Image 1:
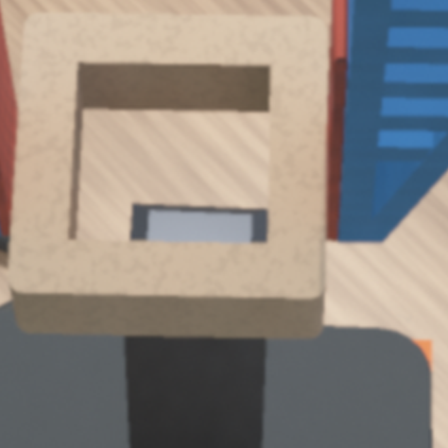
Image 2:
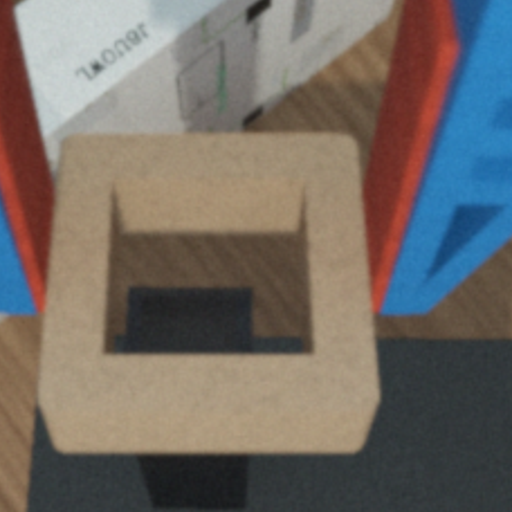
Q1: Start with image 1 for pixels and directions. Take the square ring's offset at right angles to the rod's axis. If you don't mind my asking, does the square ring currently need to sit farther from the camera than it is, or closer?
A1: closer
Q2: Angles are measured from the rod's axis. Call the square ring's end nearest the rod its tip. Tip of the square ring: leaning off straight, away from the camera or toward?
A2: Away
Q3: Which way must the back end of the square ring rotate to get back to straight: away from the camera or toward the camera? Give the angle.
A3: Away from the camera, 6°
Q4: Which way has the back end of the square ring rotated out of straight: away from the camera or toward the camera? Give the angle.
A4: Toward the camera, 6°
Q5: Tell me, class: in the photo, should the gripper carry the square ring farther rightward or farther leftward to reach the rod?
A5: It should carry it farther rightward.
